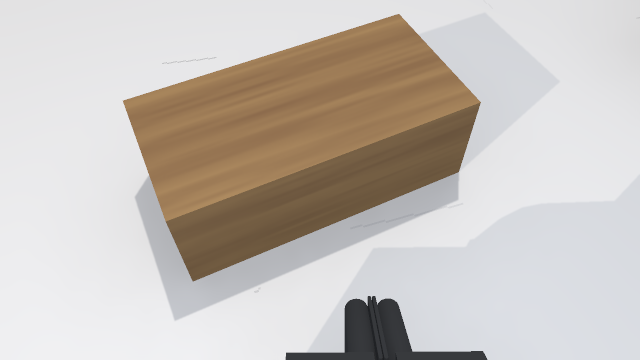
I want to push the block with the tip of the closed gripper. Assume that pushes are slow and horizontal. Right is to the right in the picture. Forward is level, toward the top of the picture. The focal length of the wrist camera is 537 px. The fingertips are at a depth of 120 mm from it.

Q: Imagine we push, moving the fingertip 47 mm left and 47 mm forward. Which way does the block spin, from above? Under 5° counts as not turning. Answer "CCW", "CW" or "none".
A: CW

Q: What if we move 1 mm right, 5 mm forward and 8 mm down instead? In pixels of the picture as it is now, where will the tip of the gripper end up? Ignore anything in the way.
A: (371, 330)
